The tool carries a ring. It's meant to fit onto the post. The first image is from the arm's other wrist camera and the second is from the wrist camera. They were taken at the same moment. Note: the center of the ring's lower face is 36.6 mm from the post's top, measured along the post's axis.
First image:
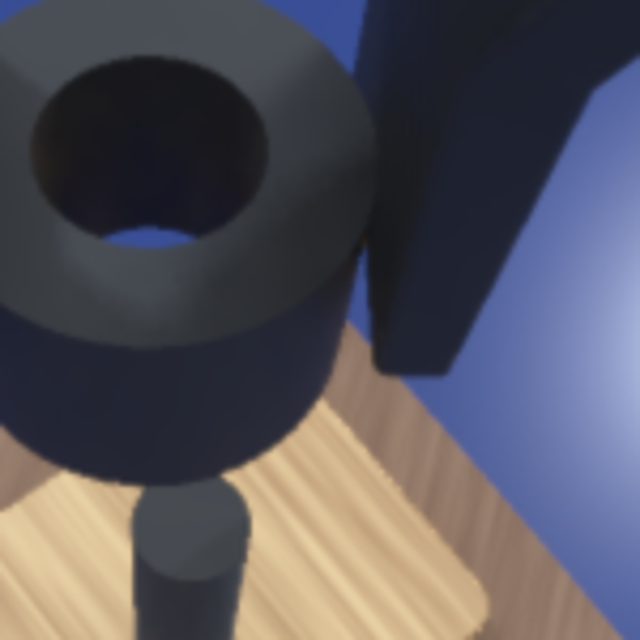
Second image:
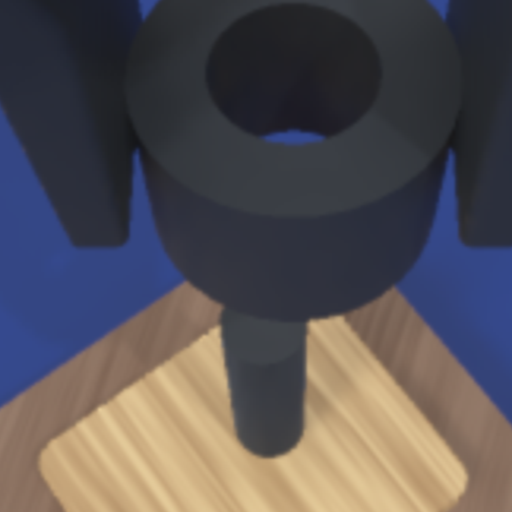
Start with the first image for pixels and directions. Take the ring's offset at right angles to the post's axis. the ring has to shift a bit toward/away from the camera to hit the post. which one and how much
toward, 1.8 mm
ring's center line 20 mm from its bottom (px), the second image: (293, 74)
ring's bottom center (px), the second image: (293, 193)

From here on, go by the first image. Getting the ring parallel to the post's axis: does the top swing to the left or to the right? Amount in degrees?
0°

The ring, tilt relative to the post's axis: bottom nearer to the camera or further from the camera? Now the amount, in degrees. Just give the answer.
0°
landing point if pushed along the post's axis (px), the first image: (149, 504)
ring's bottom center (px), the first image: (149, 312)
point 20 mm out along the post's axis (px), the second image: (258, 252)
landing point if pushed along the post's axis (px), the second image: (293, 336)
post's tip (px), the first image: (191, 523)
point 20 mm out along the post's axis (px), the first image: (197, 433)
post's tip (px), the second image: (263, 323)

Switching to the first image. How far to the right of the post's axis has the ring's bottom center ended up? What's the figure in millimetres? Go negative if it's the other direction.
-4.0

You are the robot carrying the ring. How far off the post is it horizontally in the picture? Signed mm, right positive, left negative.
-4.0 mm
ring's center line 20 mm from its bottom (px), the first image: (149, 153)
